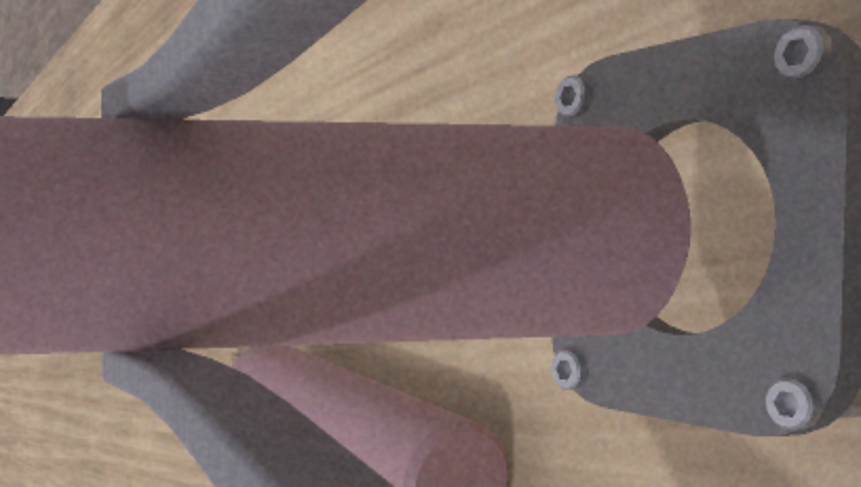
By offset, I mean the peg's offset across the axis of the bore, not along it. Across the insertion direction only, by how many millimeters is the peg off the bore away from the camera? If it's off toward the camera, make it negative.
-3 mm
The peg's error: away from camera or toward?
Toward the camera.
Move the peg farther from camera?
Yes
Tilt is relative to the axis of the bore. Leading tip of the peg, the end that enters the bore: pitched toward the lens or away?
Toward the lens
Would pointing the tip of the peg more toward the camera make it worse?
Yes
